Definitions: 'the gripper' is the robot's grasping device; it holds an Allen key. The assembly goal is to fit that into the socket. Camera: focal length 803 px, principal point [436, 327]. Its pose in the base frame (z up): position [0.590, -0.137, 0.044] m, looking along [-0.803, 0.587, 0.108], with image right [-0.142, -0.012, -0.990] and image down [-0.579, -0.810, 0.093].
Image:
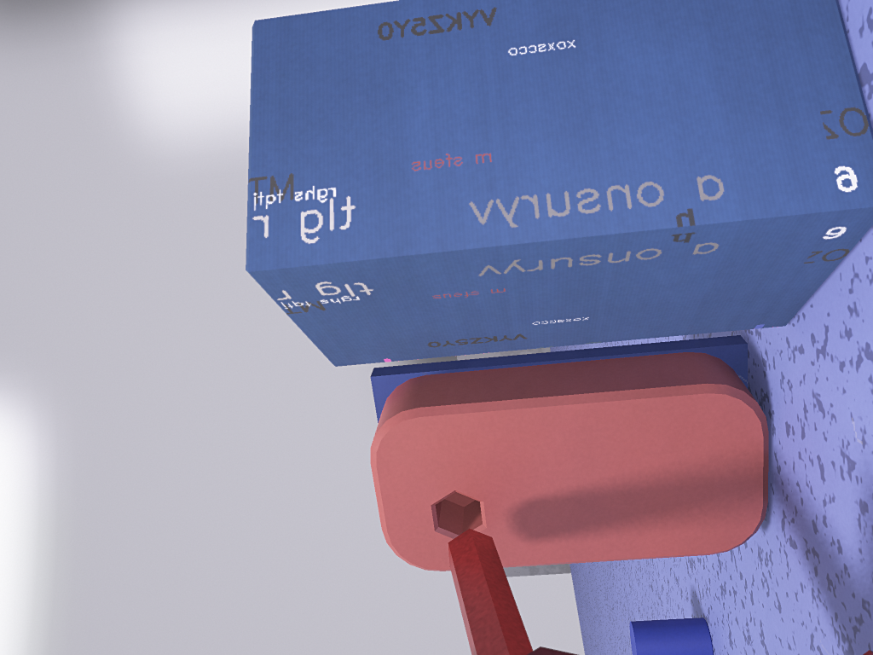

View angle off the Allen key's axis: 32 degrees
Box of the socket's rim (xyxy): [435, 495, 482, 537]
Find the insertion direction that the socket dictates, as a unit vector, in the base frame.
[-0.57, 0.82, 0.00]
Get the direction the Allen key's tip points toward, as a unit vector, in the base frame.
[-0.60, 0.78, 0.20]
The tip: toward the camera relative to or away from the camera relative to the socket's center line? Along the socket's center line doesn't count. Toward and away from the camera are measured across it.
Away
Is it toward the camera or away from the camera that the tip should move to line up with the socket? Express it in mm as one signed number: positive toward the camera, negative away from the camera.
+3
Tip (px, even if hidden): [470, 549]
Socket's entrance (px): [458, 516]
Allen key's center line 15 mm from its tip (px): [484, 595]
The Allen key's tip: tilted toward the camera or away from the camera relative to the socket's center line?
Away
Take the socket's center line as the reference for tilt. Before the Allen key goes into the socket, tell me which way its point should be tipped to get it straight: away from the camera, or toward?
Toward
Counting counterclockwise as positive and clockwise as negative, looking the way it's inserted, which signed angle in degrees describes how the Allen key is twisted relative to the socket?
-4°
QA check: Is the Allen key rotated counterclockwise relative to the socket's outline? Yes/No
No
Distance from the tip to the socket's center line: 4 mm
